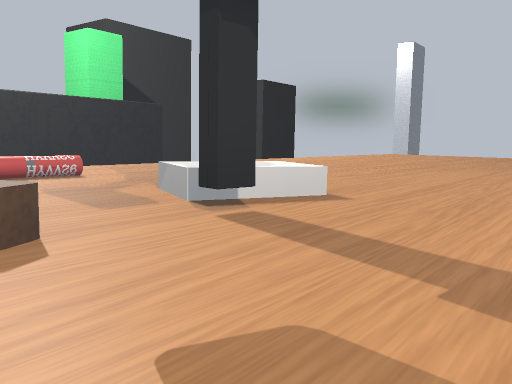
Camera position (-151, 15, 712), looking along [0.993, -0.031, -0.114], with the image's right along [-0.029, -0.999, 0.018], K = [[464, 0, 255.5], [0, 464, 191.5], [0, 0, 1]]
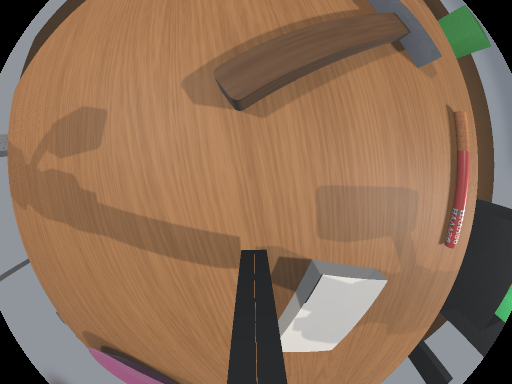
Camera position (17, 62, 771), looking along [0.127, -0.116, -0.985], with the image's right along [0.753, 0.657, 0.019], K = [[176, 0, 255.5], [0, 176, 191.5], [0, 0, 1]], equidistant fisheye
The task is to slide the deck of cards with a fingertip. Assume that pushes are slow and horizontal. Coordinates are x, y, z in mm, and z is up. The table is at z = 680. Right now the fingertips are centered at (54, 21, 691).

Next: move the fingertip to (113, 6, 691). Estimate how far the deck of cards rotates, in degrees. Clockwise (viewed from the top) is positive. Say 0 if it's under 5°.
-18
